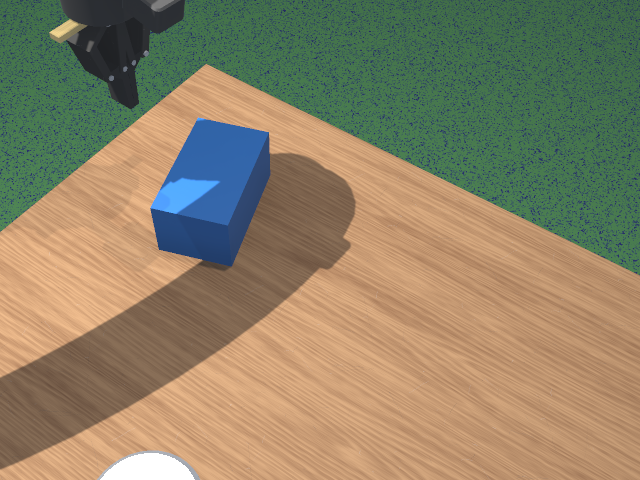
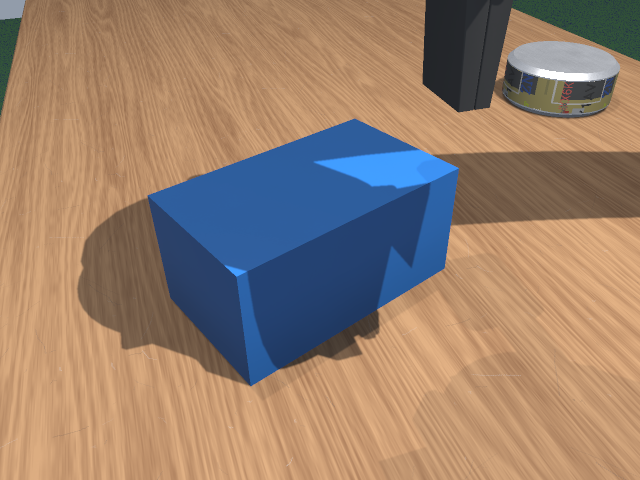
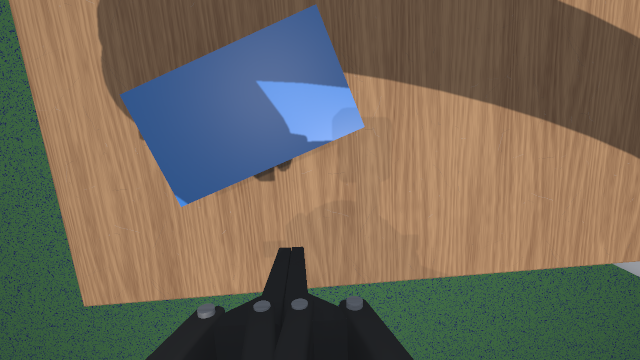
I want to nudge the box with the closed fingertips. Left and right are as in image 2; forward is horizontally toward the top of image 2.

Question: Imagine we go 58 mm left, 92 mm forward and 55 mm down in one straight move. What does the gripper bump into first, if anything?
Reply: Nothing
